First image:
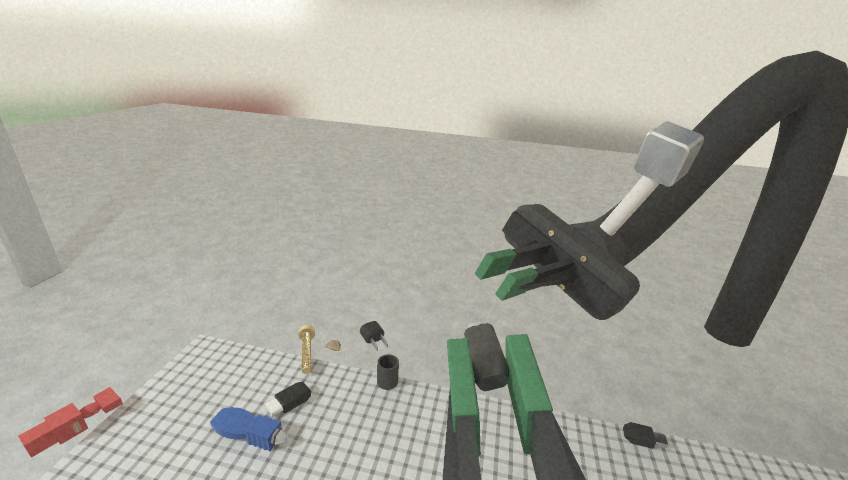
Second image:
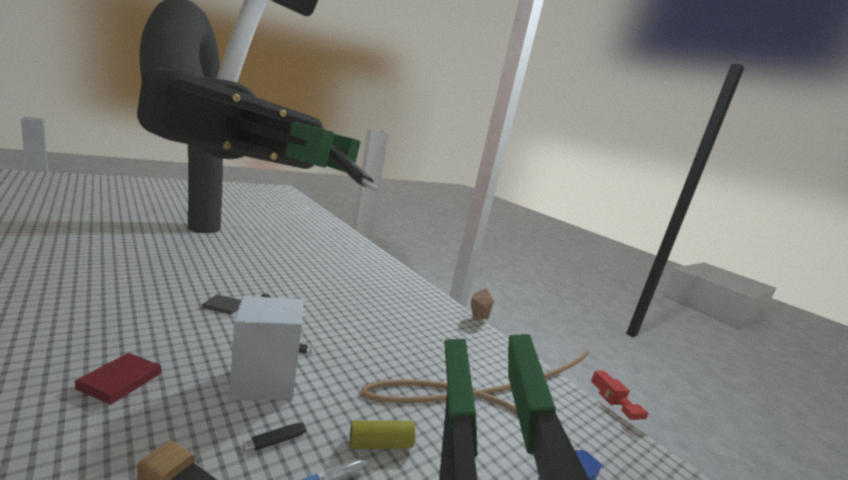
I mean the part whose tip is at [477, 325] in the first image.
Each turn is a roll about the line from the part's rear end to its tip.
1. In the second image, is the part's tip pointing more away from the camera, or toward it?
Toward

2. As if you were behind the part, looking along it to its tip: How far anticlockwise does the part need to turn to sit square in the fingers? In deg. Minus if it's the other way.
-11

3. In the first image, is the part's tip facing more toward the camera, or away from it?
Away
